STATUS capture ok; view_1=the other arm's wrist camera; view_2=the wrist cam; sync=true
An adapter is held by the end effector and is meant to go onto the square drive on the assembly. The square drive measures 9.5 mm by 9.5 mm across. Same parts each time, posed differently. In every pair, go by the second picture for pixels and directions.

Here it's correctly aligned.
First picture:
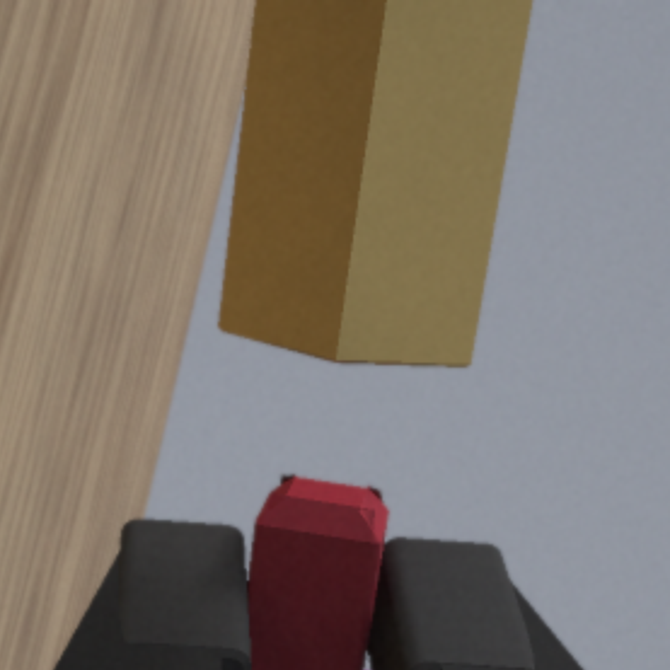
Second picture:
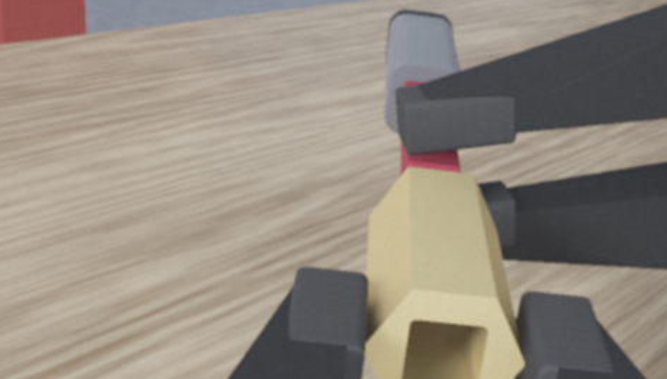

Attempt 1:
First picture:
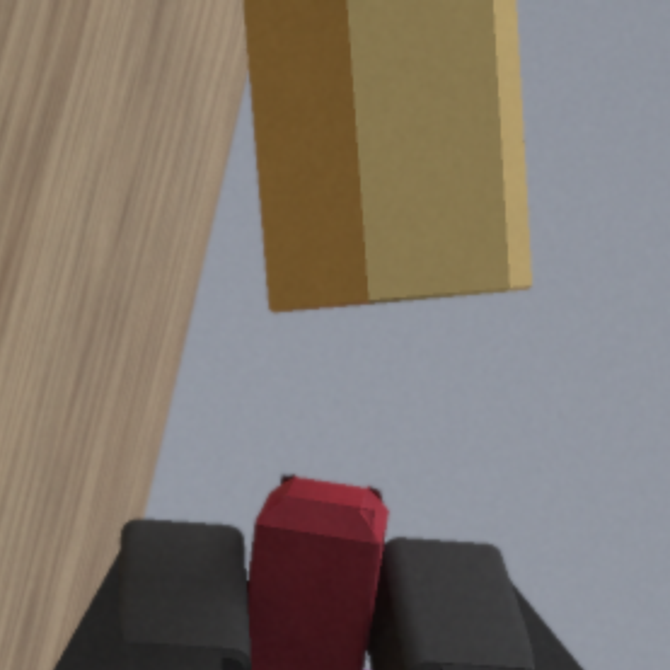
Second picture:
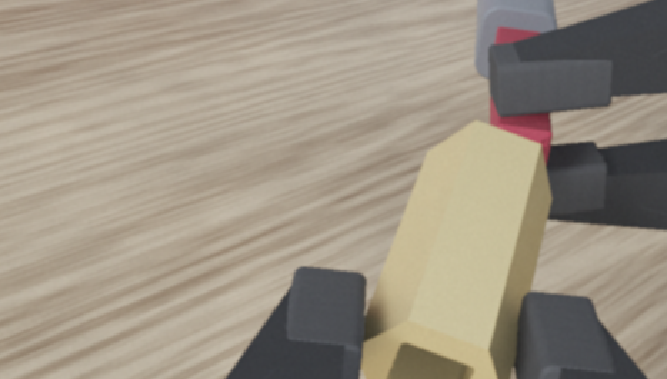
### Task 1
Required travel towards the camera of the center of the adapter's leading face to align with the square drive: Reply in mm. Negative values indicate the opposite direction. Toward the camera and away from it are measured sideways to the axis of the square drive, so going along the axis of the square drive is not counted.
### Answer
-4
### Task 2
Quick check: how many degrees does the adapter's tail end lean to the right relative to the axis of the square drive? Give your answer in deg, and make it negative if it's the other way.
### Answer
-11
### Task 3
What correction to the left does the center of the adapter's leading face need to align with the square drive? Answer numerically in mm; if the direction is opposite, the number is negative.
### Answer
-5
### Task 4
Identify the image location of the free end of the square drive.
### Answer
(520, 158)

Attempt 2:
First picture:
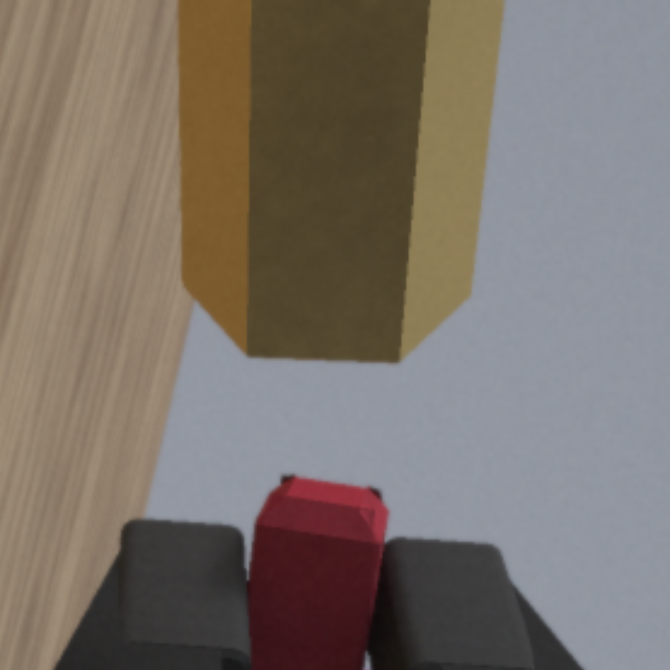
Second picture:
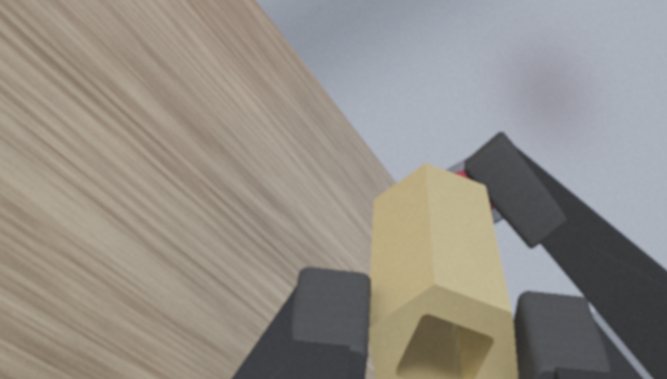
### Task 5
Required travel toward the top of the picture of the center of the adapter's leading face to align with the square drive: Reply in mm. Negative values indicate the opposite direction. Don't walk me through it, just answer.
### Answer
2
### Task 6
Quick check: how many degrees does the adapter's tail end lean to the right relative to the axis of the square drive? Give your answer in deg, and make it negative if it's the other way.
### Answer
8
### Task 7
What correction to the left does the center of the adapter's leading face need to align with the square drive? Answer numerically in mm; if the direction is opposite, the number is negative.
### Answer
-1
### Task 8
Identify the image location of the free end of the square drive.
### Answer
(450, 206)

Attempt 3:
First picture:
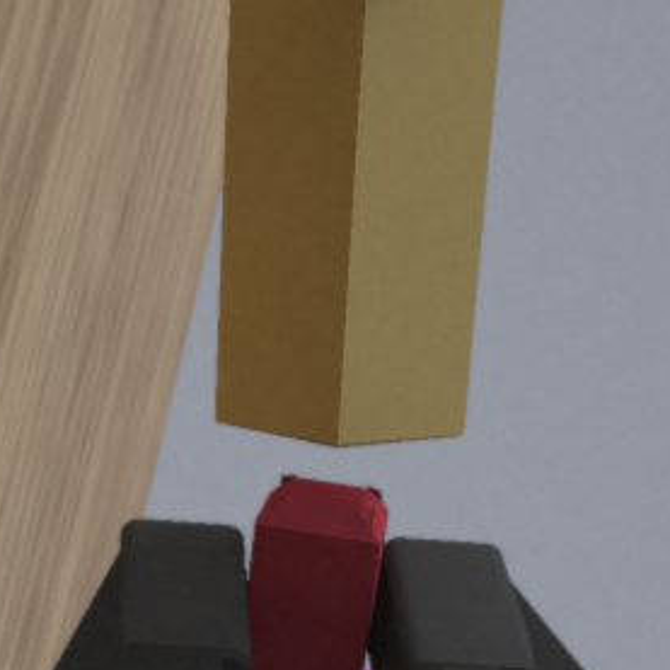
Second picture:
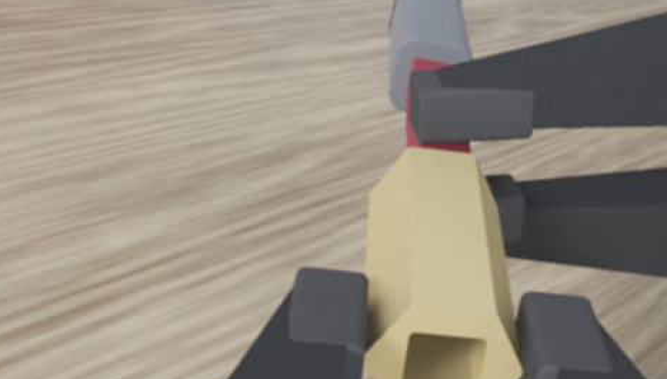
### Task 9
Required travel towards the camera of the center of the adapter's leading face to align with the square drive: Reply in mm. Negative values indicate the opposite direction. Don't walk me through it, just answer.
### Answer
0
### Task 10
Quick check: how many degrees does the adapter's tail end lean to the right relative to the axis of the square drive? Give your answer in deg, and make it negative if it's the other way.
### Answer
0
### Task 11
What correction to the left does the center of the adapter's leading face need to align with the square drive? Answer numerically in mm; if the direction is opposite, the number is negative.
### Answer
-1
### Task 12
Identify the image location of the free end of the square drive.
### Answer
(440, 186)

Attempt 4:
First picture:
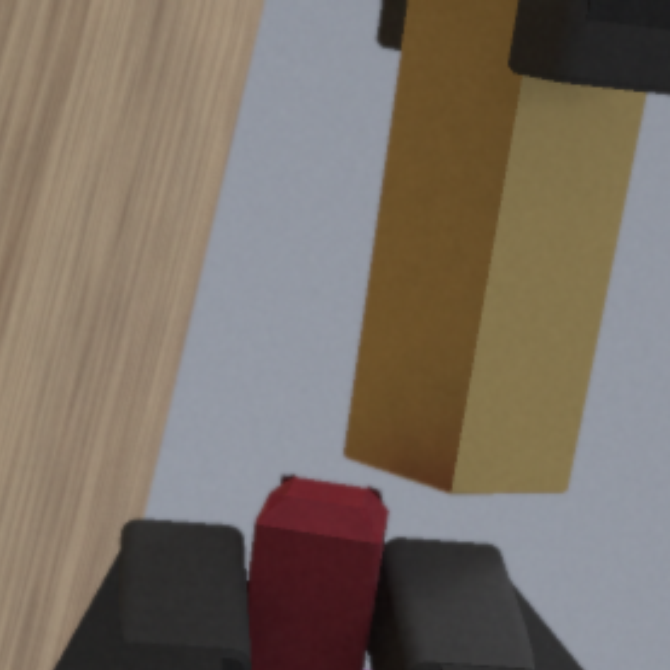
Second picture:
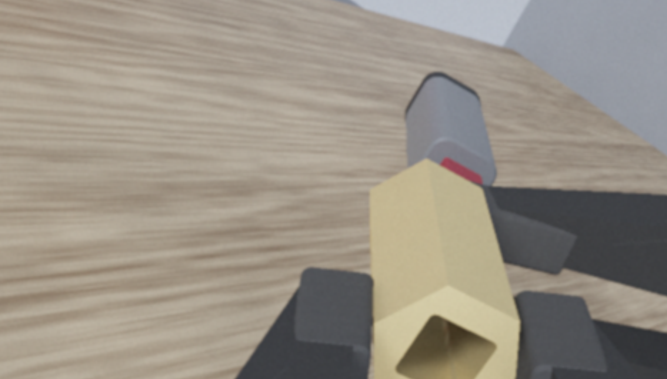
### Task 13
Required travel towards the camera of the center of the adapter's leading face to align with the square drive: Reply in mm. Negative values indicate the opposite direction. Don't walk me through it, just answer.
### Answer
-16
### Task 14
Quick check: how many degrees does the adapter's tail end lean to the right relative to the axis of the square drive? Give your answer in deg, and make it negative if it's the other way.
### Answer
2
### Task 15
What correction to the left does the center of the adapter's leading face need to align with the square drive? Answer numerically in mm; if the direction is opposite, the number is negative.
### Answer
-6
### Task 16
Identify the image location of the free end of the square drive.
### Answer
(468, 297)
